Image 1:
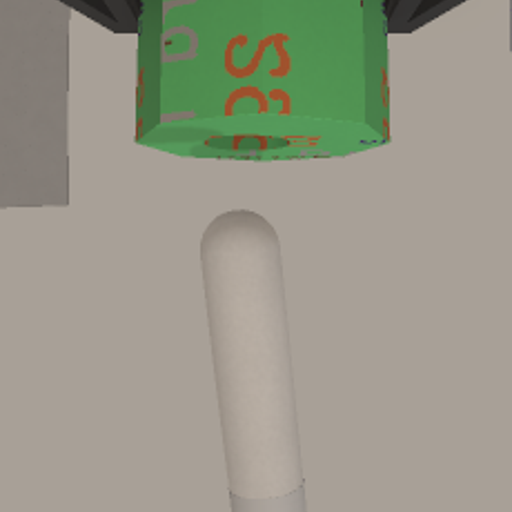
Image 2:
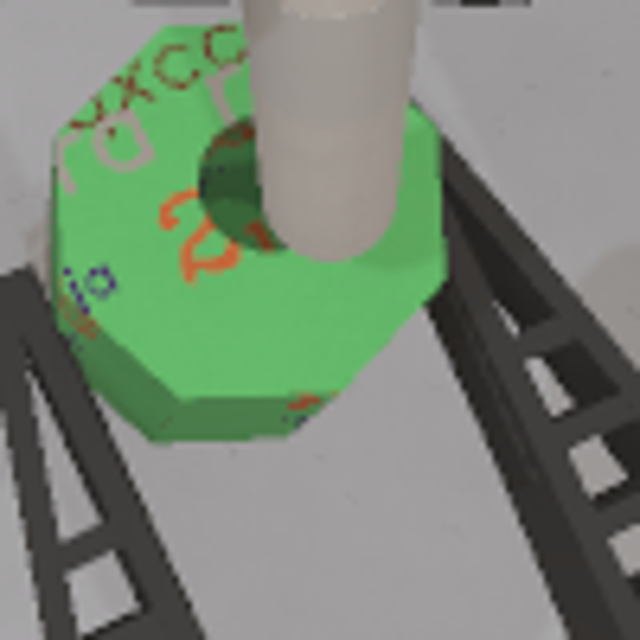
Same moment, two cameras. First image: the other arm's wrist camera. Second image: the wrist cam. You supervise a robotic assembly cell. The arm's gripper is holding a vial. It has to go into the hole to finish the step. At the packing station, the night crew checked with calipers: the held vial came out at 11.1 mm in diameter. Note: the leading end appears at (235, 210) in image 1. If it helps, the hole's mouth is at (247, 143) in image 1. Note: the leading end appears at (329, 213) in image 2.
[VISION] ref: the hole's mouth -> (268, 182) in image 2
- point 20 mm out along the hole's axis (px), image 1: (246, 279)
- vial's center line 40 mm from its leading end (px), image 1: (265, 482)
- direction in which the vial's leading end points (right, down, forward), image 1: [-0.10, -0.98, -0.17]
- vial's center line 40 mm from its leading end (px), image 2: (330, 49)
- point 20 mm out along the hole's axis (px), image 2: (299, 128)
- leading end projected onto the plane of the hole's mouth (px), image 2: (312, 237)
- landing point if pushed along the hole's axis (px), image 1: (235, 135)
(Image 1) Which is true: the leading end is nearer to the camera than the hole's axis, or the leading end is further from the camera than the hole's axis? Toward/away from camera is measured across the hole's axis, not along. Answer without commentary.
nearer
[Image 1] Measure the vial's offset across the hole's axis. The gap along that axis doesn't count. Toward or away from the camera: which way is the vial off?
Toward the camera
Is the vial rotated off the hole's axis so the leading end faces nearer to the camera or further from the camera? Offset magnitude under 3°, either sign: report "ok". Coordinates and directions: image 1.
nearer
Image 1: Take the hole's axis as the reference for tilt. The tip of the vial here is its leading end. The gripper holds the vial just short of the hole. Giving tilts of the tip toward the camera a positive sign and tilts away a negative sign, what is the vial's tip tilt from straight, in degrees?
+7.1°
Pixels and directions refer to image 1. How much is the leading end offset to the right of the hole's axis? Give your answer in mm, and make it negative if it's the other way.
-1.6
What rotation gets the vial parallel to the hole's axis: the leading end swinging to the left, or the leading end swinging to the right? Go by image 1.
right
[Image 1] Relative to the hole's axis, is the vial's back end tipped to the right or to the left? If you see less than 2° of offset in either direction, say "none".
right
